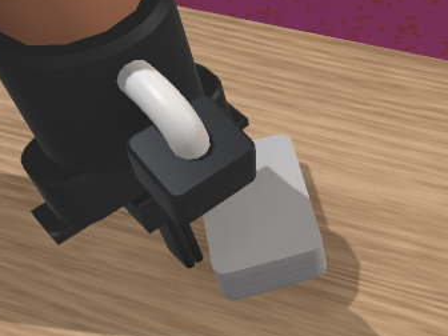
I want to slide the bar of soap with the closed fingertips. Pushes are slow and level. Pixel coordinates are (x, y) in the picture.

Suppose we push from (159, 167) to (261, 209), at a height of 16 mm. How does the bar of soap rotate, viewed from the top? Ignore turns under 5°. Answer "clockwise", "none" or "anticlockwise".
clockwise
